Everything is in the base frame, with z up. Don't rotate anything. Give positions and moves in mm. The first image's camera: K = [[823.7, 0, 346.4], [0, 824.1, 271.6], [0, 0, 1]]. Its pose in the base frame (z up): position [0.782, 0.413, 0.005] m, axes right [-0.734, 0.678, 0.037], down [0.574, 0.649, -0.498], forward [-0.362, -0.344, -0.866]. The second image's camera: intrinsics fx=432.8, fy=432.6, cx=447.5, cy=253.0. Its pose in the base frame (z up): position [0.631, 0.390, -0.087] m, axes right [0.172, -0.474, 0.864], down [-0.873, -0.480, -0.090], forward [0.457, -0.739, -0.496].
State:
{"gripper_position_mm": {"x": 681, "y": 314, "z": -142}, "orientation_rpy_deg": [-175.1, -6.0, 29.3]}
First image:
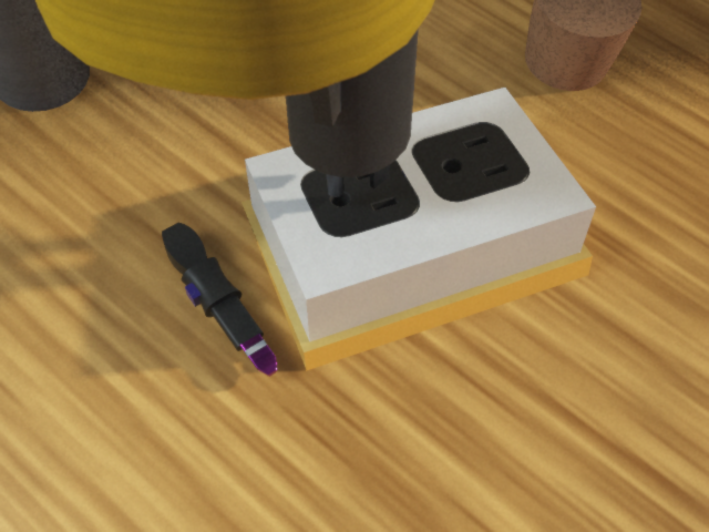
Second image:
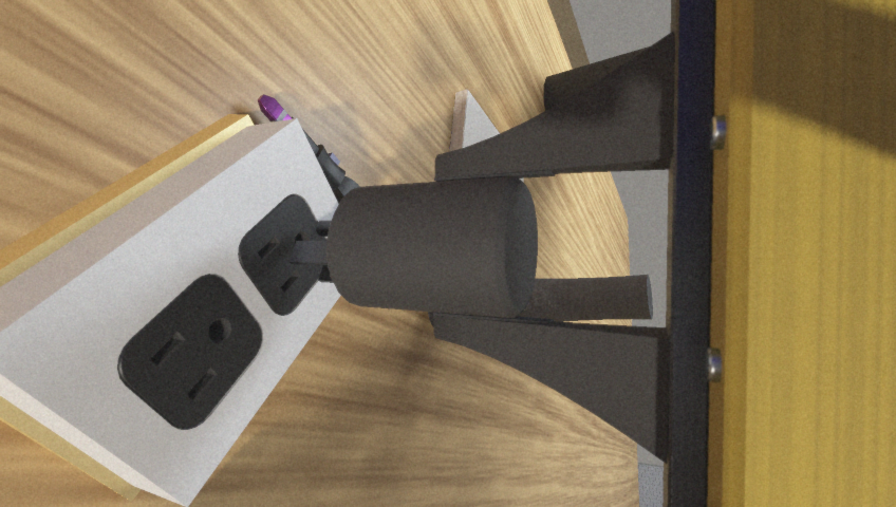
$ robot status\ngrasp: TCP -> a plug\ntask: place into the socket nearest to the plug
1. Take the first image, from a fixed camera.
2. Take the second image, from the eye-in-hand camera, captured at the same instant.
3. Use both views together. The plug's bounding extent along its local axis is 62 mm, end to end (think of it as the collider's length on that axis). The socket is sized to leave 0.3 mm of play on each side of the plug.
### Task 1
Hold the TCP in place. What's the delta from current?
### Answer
{"x": 0, "y": 0, "z": 0}

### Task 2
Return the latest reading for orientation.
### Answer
[-175.1, -6.0, 29.3]

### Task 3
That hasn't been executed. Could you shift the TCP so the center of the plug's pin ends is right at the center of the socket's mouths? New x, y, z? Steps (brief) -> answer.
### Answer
Now at {"x": 681, "y": 314, "z": -142}
Move by {"x": -3, "y": 1, "z": -7}
x: 681 - 3 = 678
y: 314 + 1 = 315
z: -142 - 7 = -149
So: {"x": 678, "y": 315, "z": -149}
